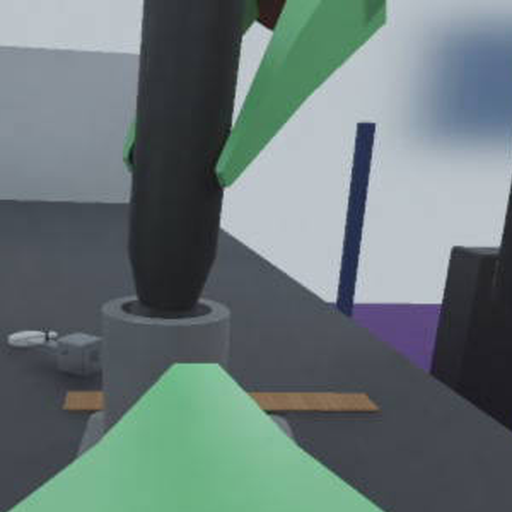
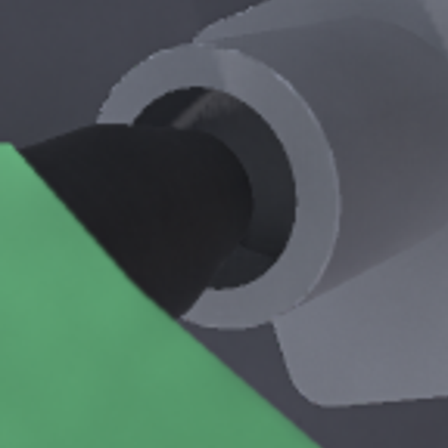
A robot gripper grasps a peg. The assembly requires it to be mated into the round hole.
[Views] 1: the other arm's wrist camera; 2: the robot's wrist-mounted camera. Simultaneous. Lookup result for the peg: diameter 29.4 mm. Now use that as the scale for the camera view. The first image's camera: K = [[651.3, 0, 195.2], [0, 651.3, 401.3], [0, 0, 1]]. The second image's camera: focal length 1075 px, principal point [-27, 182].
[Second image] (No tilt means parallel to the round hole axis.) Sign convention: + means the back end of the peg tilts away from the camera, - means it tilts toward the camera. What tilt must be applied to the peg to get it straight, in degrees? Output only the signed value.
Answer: -3

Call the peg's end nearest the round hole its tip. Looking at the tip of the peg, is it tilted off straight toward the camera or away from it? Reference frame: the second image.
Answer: Toward

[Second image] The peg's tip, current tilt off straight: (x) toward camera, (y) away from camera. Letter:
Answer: x

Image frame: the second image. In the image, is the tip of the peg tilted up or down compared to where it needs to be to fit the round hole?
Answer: up
